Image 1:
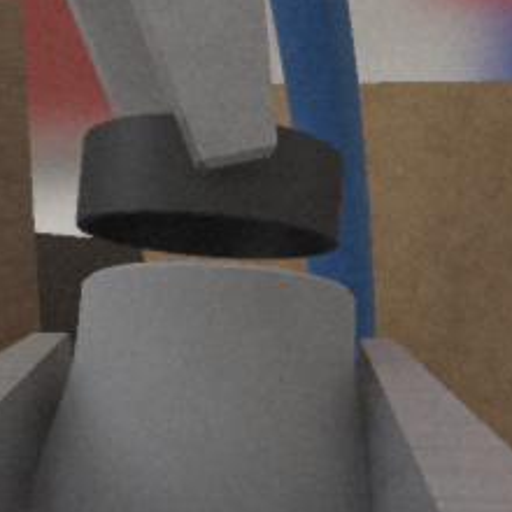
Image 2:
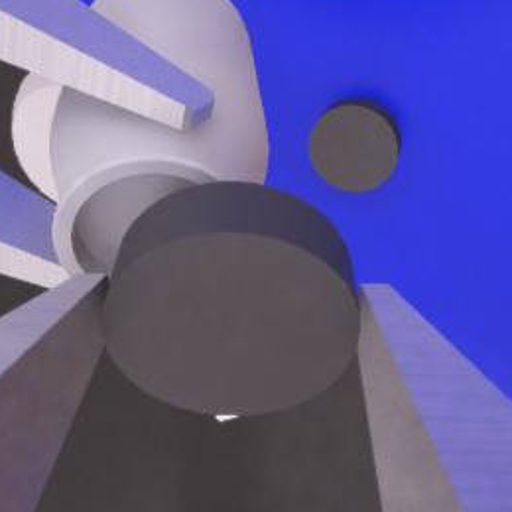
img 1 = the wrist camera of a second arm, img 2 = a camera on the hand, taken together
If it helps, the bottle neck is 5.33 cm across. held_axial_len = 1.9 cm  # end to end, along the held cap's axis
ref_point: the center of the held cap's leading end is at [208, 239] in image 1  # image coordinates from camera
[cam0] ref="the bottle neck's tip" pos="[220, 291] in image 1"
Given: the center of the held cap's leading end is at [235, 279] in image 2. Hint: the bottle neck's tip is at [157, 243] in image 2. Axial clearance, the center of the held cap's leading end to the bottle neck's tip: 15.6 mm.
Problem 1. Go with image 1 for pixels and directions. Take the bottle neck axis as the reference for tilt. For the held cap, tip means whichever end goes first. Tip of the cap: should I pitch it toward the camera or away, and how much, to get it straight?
Toward, 5°

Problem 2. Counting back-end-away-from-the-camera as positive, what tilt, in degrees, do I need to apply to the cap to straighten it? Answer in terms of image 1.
5 degrees

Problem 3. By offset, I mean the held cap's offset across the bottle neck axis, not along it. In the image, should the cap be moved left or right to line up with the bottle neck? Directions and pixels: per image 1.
Right
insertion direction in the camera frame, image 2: [-0.13, -0.63, 0.77]
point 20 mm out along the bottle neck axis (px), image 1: [226, 194]
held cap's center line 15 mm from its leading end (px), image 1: [213, 174]
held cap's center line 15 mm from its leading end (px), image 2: [233, 321]
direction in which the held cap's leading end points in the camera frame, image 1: [-0.07, 0.99, -0.12]

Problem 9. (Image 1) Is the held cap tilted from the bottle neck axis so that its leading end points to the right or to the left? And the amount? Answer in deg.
left, 1°
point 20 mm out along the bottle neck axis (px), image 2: [154, 294]

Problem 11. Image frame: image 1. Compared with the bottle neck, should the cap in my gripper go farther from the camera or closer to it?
It should go closer to the camera.

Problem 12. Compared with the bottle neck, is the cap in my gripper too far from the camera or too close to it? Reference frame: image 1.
It's too far from the camera.
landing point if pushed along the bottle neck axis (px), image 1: [204, 307]
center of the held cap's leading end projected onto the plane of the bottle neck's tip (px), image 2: [232, 241]
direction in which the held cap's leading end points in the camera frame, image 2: [-0.03, -0.63, 0.78]

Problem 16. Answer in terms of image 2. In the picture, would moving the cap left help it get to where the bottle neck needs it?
Yes

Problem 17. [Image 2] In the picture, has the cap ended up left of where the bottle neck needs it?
No
